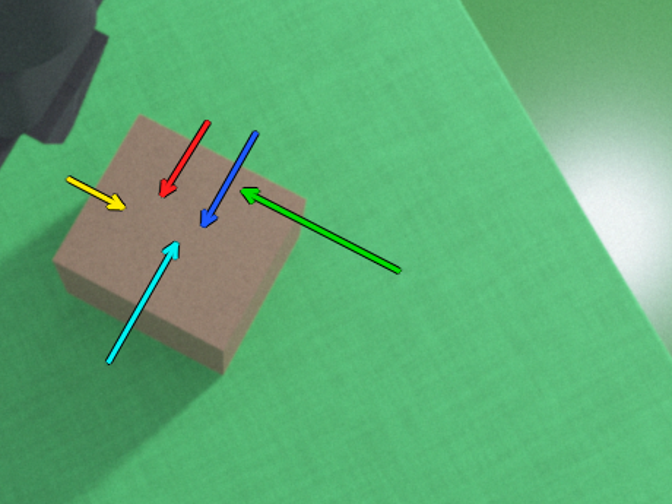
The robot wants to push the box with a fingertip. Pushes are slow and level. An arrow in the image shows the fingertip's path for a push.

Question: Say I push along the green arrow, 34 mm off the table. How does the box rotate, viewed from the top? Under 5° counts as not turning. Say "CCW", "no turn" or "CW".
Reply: CCW

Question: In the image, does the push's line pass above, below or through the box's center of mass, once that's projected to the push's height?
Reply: Above it

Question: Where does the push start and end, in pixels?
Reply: From [398, 270] to [243, 191]
